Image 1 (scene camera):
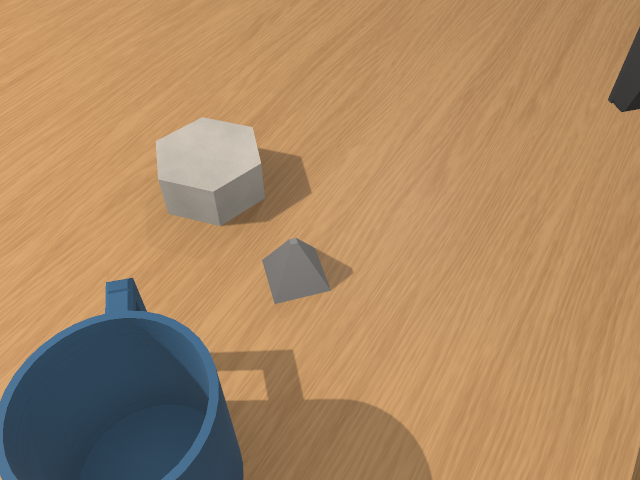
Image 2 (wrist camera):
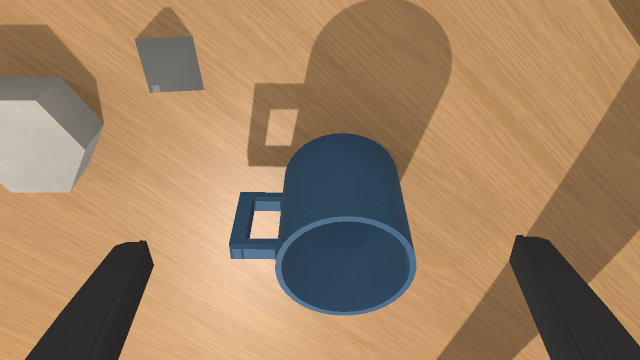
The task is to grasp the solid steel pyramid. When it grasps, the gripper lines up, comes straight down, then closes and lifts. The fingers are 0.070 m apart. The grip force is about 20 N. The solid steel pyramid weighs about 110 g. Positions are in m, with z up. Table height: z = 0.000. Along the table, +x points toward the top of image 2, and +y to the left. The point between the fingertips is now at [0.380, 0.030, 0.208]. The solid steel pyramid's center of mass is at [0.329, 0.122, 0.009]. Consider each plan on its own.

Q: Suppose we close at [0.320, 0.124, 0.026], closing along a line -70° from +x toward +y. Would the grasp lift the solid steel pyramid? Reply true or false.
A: false

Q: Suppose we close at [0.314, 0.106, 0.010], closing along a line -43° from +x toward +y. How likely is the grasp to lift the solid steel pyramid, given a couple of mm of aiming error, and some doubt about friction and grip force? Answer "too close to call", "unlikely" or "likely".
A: unlikely

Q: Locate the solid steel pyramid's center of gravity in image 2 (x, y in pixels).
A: [166, 71]

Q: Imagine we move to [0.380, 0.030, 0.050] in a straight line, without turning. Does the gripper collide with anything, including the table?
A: No
